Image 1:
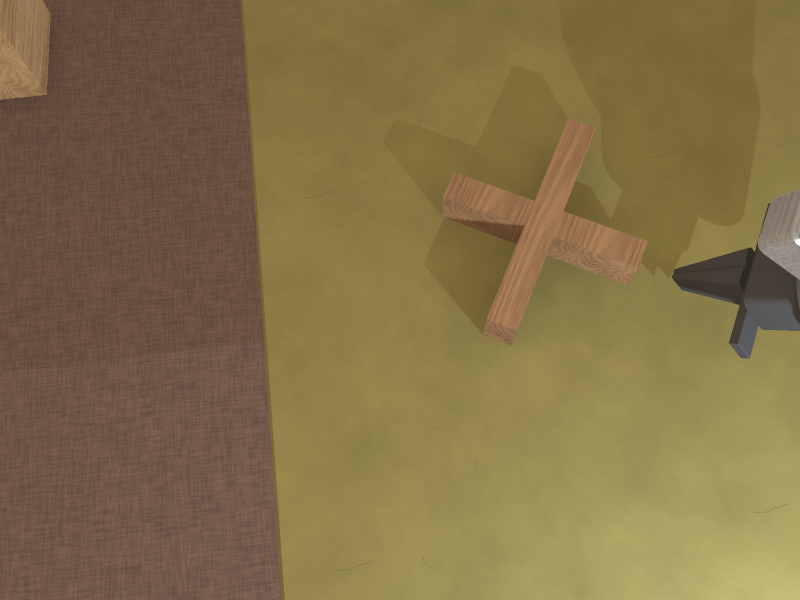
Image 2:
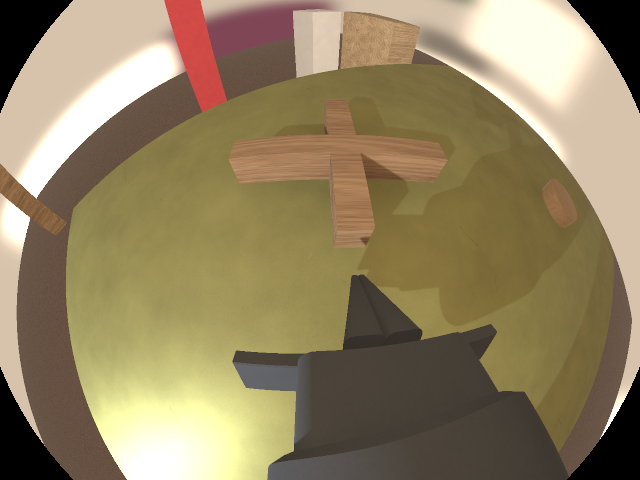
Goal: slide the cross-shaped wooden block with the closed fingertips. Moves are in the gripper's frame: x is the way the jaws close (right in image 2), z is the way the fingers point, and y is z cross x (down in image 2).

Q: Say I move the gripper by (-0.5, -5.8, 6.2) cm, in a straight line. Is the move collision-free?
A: No.
